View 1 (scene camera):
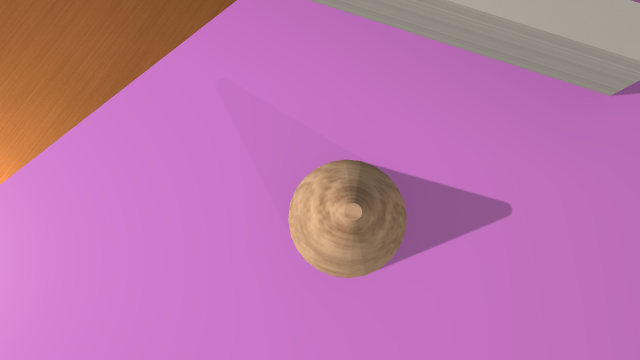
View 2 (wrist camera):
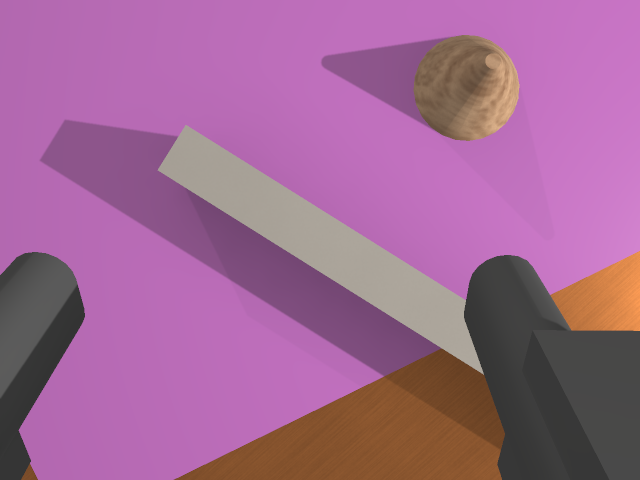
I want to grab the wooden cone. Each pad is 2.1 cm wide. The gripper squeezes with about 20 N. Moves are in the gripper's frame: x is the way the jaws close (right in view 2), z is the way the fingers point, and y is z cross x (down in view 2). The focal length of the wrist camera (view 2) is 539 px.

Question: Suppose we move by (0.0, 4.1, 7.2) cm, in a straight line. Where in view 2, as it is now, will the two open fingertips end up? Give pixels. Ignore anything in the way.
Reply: (182, 267) and (405, 268)

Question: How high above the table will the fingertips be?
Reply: 1.7 cm

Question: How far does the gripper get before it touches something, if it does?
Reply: About 6.5 cm

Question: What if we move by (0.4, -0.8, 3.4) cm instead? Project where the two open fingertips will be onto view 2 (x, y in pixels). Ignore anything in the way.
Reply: (139, 189) and (454, 191)

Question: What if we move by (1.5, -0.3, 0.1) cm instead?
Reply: (153, 276) and (537, 279)

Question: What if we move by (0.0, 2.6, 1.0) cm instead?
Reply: (119, 351) and (440, 354)
